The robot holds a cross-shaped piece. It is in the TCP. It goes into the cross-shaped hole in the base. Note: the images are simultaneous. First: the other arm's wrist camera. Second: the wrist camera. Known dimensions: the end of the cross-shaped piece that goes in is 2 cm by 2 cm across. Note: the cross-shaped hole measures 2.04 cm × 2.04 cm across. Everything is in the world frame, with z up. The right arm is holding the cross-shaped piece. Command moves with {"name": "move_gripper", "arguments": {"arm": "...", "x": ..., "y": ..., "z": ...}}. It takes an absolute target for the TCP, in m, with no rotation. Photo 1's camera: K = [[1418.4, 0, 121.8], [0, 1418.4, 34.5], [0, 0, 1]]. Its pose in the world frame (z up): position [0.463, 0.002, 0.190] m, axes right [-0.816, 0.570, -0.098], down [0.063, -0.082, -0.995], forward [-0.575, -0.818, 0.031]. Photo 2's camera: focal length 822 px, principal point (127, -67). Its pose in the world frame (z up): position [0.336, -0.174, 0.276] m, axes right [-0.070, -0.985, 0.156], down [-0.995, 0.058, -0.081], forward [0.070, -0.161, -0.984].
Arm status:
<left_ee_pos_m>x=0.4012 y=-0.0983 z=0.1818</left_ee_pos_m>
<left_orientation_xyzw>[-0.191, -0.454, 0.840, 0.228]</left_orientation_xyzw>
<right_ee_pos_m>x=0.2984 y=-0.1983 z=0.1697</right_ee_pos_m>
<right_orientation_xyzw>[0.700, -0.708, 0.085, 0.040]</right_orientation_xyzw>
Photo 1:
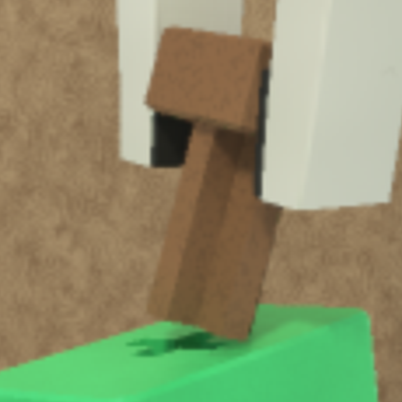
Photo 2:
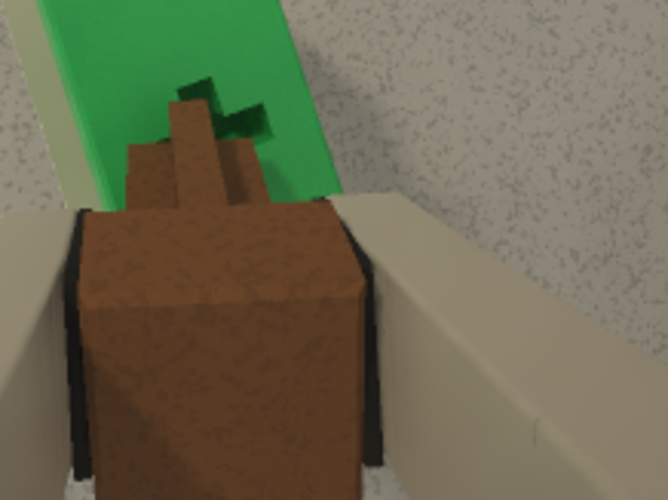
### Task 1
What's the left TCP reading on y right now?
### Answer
-0.0983
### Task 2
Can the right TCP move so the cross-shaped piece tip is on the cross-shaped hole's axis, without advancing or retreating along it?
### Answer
{"name": "move_gripper", "arguments": {"arm": "right", "x": 0.3000, "y": -0.2033, "z": 0.1697}}
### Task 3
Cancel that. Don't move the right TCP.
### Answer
{"name": "move_gripper", "arguments": {"arm": "right", "x": 0.2984, "y": -0.1983, "z": 0.1697}}
